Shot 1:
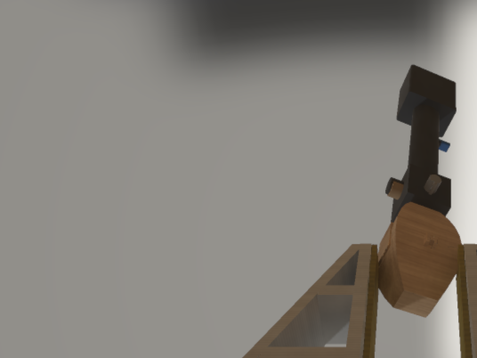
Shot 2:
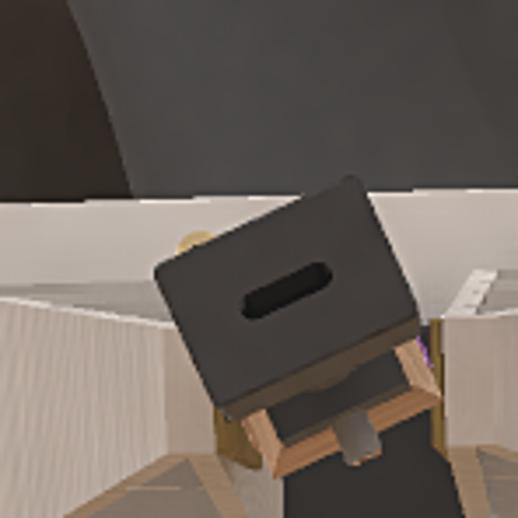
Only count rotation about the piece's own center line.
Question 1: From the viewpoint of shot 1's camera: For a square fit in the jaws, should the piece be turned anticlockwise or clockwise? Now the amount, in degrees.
Anticlockwise, 23 degrees
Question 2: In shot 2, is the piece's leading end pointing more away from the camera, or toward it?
Toward
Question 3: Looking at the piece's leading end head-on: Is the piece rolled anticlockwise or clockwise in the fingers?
Anticlockwise
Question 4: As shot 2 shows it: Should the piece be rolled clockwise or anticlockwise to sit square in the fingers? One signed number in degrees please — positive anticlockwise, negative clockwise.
-23
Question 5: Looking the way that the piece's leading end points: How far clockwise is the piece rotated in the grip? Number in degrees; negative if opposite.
23
